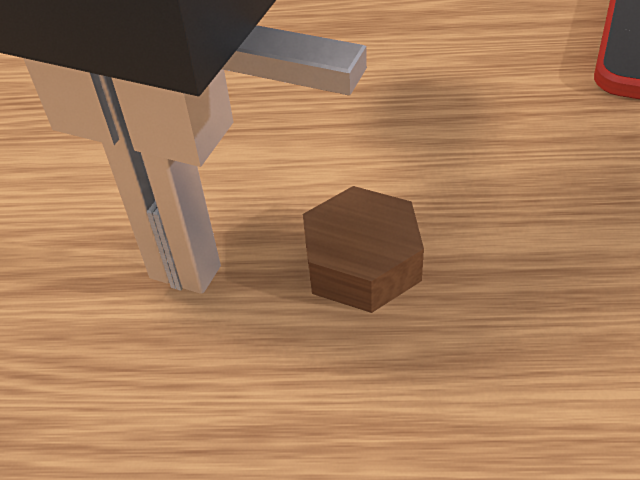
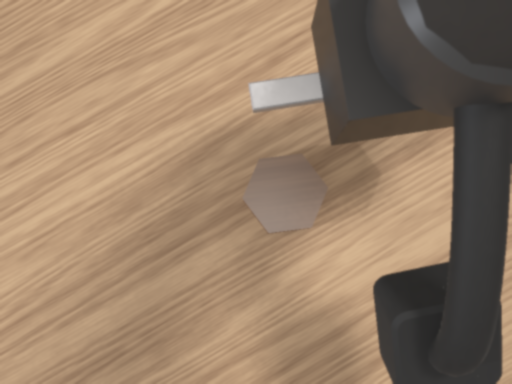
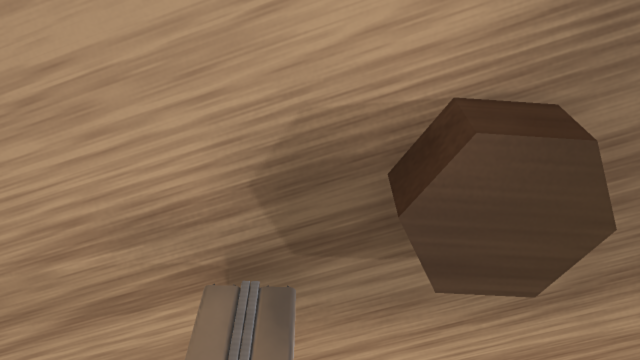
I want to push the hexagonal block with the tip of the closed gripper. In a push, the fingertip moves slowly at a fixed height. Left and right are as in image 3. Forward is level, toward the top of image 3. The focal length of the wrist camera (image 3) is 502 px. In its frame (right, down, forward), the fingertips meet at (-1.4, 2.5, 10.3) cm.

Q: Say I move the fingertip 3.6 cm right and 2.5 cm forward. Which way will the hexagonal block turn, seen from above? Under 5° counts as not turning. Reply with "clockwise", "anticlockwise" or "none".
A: clockwise

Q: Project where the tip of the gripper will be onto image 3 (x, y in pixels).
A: (443, 199)

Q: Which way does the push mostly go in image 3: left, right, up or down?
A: right

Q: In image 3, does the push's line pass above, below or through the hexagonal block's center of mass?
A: Above it
